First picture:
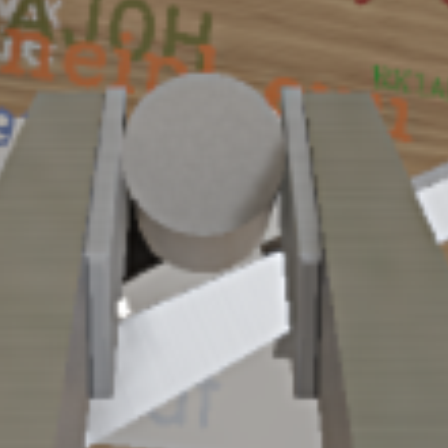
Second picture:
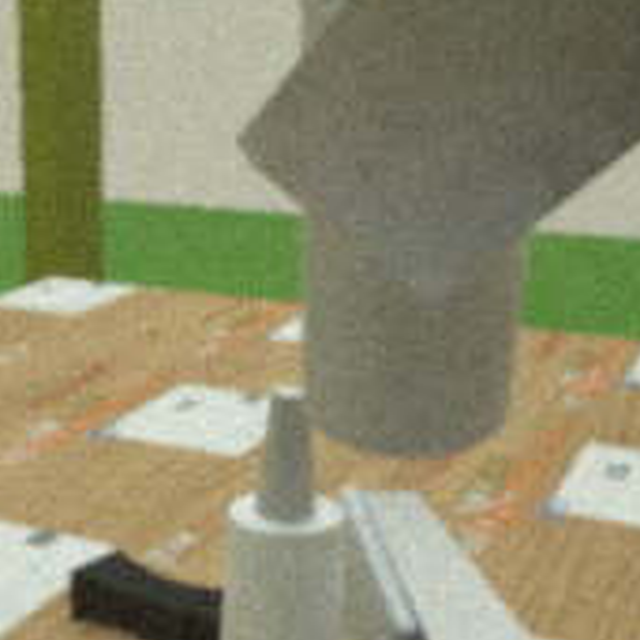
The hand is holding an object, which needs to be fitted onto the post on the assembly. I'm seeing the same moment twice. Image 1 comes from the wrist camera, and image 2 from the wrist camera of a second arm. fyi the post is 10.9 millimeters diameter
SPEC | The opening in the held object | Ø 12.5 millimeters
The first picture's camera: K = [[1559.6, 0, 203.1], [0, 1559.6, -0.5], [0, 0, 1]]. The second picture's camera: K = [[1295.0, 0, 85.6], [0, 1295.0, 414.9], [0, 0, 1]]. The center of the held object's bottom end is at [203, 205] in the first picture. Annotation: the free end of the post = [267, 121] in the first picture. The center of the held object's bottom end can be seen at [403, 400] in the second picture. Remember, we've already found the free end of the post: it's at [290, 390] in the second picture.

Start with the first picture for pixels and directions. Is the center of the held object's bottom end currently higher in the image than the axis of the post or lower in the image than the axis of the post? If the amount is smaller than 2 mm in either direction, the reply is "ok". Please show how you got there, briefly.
Leading end at [203, 205], post at [267, 121]
Gap along the axis ≈ 2.9 mm
Pushed straight on, it lands at [196, 210]
Its miss has a component of 94.0 px toward the bottom of the picture
Scale that way ≈ 8.47 px/mm
Offset = 94.0 / 8.47 = 11.1 mm
=> lower

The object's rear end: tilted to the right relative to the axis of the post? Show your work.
Leading end at [203, 205]
30 mm back along its center line: [203, 158]
If it were straight, that would be at [297, 148]
The difference has a component of 89.2 px to the left
At about 10.06 px/mm, that's 89.2 / 10.06 = 8.9 mm
Its rear end leans asin(8.9 / 30) = 17° that way, so its leading end points to the right
=> no

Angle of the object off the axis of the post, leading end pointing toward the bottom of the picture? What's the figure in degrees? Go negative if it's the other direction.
-2
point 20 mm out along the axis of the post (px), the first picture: [330, 77]
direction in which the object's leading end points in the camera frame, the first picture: [0.00, 0.27, 0.96]
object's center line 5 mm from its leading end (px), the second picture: [406, 343]
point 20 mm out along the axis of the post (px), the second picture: [299, 151]
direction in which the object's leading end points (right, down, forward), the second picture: [0.10, 0.82, 0.56]
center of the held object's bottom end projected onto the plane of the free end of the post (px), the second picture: [401, 438]
